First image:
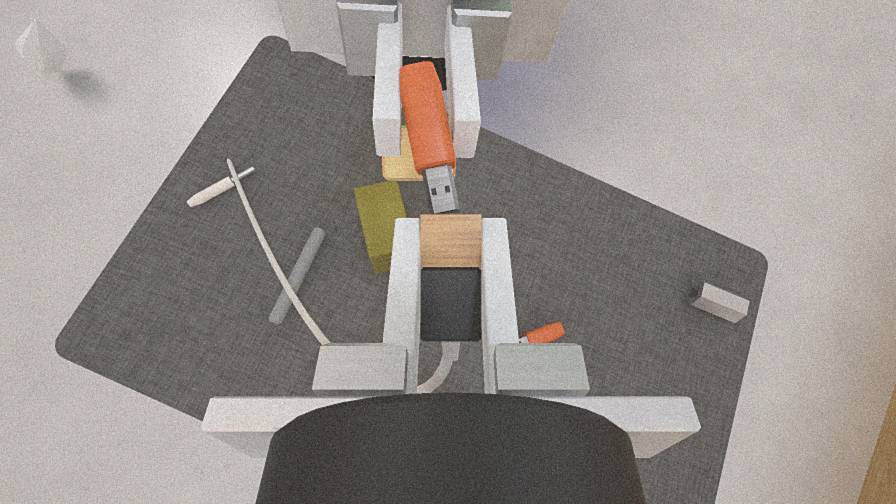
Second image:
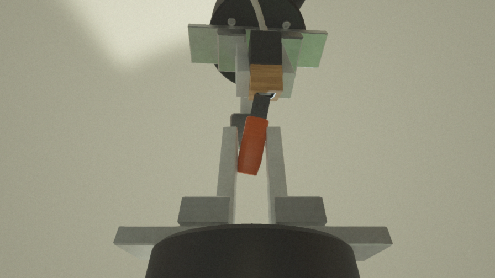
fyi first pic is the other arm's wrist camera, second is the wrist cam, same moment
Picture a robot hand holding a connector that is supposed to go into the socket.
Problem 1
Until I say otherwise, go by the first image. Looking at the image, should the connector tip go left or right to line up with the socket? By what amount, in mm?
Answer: Right, 1.5 mm

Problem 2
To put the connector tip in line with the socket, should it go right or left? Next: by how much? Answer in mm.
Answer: Right, 1.5 mm
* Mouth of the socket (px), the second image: (264, 96)
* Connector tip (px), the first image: (445, 213)
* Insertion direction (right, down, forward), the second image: [0.00, -0.98, 0.18]
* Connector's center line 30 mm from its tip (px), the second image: (249, 156)
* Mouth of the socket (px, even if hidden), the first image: (450, 216)
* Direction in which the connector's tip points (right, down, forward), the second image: [0.20, -0.96, 0.19]

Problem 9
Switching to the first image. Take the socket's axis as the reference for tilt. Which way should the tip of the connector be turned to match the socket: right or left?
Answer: Left

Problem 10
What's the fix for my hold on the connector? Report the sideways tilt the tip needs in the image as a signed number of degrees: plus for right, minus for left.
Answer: -11°
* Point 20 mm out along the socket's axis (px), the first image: (450, 141)

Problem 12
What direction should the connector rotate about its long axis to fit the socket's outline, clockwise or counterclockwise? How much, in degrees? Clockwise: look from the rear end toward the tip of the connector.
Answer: 0°
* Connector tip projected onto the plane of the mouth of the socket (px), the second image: (261, 95)
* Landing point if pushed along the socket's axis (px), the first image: (445, 216)

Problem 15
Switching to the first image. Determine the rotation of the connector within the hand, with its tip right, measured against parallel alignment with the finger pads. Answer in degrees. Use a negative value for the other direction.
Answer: +11
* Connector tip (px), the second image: (261, 97)
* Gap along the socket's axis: 0.9 mm
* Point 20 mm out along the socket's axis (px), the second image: (265, 135)
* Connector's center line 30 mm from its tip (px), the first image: (423, 102)

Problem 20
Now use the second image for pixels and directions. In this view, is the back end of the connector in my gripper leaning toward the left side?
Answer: Yes

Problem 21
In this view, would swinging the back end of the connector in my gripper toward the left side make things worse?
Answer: Yes
